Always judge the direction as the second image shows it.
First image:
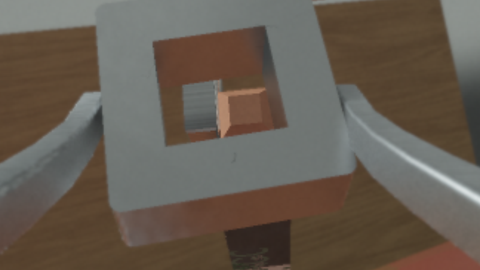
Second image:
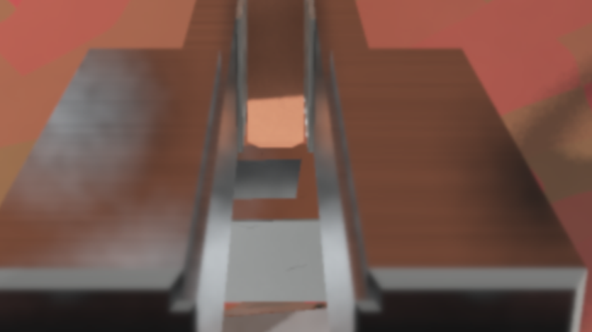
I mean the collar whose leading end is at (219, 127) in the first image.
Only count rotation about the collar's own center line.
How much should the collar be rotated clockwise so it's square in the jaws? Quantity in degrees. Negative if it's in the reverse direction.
-8
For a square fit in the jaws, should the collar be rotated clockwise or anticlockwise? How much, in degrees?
8° anticlockwise
